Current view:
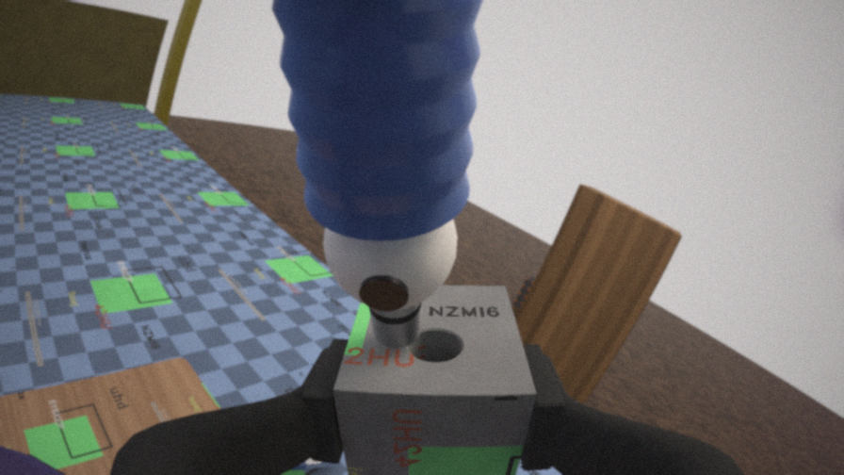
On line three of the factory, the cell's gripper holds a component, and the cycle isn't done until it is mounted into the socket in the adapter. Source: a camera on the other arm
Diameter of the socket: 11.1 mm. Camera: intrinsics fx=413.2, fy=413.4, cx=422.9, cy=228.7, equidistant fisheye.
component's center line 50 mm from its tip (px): (381, 82)
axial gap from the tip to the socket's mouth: 0.0035 m
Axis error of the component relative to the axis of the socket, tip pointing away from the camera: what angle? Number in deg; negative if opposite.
21
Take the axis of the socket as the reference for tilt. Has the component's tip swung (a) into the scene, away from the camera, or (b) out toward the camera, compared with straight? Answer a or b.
a
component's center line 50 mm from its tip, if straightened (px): (394, 62)
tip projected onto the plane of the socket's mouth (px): (397, 342)
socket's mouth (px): (435, 344)
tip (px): (396, 328)
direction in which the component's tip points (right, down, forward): [0.00, 0.75, 0.66]
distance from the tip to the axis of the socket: 0.0077 m
